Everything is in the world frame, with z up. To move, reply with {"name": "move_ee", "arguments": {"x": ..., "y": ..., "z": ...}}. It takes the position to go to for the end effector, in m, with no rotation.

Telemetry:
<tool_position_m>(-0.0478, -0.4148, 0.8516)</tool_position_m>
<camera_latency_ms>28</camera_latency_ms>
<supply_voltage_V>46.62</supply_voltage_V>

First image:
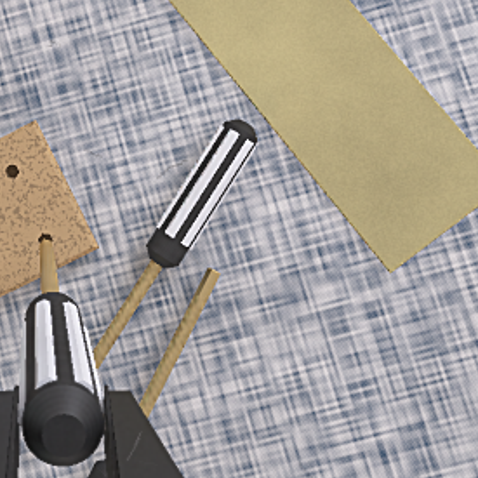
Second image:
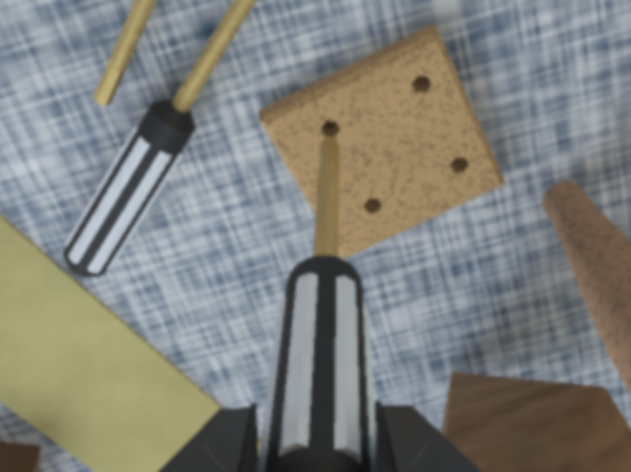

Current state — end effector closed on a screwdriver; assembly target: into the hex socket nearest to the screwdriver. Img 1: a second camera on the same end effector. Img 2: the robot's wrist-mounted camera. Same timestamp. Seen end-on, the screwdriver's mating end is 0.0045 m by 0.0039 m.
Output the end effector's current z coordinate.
0.8516 m
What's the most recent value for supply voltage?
46.62 V
